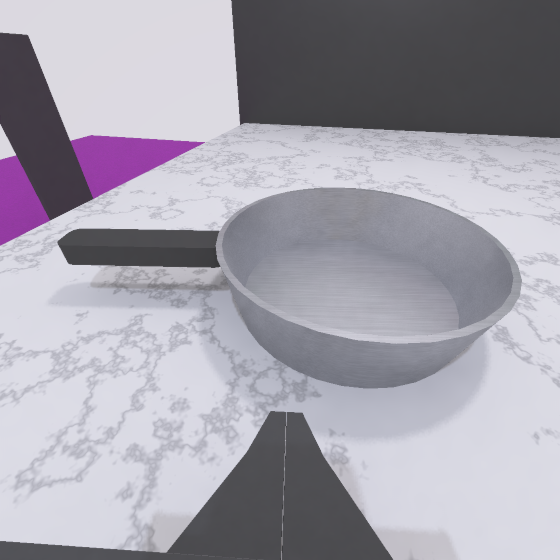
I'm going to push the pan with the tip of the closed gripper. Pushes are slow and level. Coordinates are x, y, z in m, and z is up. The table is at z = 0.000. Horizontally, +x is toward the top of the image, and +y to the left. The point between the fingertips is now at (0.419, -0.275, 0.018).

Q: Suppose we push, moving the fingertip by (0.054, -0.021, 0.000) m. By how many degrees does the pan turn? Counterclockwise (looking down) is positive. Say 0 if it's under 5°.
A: 0

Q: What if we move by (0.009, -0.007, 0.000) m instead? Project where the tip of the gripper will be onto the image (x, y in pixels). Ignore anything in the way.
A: (302, 399)

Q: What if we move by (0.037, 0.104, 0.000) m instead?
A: (72, 345)

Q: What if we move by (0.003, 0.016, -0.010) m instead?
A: (248, 424)

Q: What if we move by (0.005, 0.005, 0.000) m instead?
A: (272, 407)

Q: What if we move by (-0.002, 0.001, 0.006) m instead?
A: (284, 418)
